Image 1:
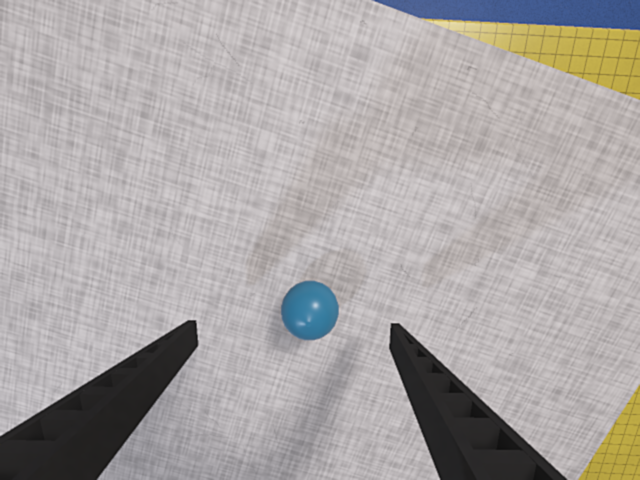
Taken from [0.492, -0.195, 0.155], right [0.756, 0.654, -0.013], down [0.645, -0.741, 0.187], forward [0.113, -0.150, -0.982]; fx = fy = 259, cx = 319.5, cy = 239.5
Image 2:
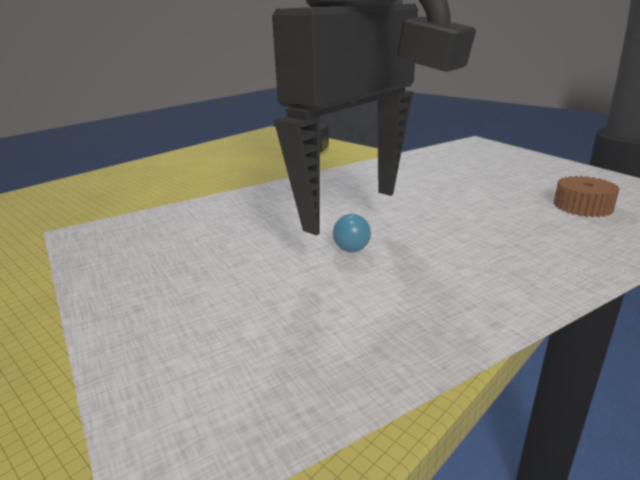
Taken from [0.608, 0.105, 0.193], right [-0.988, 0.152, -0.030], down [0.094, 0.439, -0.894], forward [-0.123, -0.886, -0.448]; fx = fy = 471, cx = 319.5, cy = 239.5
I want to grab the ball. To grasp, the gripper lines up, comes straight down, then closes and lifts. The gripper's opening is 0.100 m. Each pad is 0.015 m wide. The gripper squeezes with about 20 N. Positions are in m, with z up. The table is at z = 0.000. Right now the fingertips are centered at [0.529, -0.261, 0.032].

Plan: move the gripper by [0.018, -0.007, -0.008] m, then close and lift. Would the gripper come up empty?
Yes.

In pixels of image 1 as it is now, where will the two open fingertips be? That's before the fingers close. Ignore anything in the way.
[222, 352] and [400, 355]
